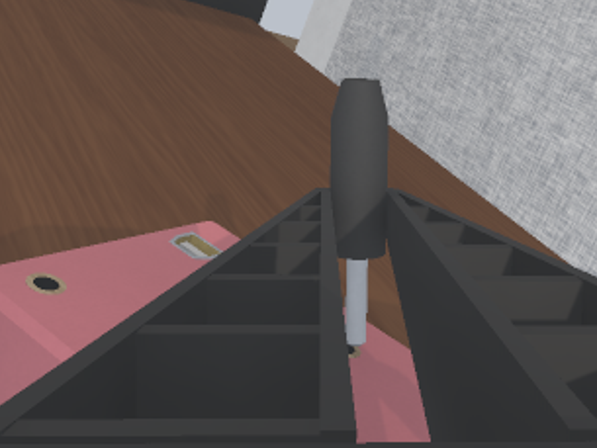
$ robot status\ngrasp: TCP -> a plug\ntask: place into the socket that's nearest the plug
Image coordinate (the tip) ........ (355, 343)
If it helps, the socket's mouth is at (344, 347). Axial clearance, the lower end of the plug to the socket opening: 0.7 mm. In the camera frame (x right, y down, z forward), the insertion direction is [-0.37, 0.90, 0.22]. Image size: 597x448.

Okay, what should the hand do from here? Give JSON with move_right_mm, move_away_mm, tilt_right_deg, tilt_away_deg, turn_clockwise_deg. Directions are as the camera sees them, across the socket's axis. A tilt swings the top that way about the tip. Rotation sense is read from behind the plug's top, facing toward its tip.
{"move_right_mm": -1.7, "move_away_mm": -1.9, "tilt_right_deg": 21, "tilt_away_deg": -4, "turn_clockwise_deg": 0}
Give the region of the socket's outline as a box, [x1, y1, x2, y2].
[333, 340, 355, 354]
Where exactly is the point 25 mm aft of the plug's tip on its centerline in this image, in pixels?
(358, 216)
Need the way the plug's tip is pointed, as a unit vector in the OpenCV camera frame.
[-0.02, 0.99, 0.11]
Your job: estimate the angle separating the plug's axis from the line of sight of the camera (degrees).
69
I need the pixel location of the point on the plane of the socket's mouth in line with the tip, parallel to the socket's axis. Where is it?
(354, 346)
